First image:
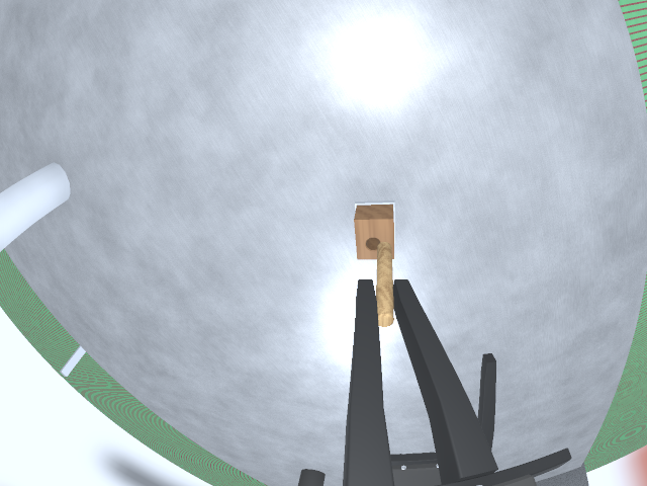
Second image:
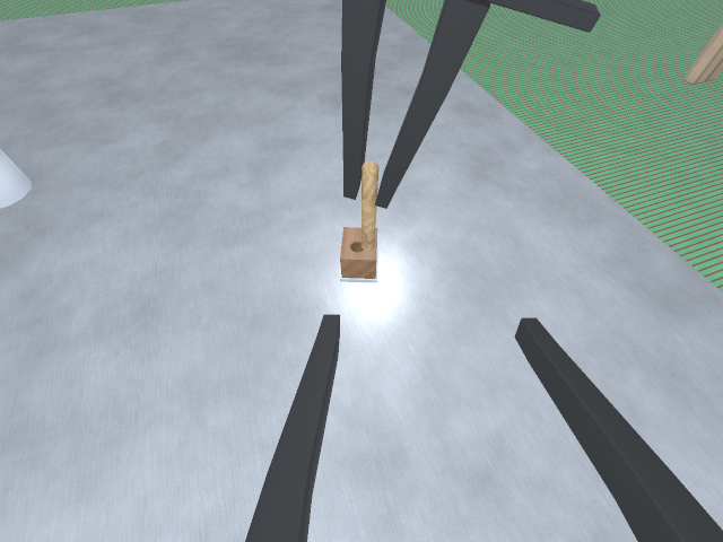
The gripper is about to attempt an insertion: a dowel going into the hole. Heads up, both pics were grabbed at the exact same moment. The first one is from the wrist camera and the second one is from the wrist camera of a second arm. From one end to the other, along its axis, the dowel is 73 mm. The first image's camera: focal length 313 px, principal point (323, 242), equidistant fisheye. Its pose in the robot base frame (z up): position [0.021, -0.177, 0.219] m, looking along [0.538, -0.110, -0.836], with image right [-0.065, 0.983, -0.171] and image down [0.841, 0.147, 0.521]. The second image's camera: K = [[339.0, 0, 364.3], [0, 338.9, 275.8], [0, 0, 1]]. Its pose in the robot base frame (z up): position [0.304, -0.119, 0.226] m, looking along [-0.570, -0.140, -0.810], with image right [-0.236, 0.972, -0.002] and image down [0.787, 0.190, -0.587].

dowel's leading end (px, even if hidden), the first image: (384, 246)
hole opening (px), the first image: (373, 244)
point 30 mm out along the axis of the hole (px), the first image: (371, 269)
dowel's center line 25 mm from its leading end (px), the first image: (384, 267)
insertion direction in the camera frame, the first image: [0.17, -0.52, 0.84]
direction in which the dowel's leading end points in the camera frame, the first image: [0.16, -0.52, 0.84]
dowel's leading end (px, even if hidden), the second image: (367, 246)
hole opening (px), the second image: (357, 246)
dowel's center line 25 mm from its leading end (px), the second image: (368, 223)
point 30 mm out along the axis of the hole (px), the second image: (356, 218)
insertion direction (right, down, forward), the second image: [0.00, 0.59, 0.81]
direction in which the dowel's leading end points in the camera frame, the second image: [-0.01, 0.58, 0.81]
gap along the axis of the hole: 1.4 mm
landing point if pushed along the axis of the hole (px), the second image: (367, 248)
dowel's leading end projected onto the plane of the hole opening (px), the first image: (384, 245)
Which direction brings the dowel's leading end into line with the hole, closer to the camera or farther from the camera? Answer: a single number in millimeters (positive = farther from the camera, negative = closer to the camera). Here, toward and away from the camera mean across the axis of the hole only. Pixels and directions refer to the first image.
-0.8
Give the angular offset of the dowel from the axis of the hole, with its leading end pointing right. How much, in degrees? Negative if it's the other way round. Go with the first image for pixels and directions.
-0.9
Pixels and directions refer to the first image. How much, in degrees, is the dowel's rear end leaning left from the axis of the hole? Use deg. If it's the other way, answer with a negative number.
-0.9
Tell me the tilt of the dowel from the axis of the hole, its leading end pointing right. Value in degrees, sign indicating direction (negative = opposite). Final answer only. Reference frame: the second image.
-0.9
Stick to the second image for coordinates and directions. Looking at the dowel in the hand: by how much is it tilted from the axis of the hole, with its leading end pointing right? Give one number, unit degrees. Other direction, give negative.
-0.9
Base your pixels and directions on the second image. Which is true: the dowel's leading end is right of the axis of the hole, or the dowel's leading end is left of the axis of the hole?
right
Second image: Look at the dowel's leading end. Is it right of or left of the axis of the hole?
right
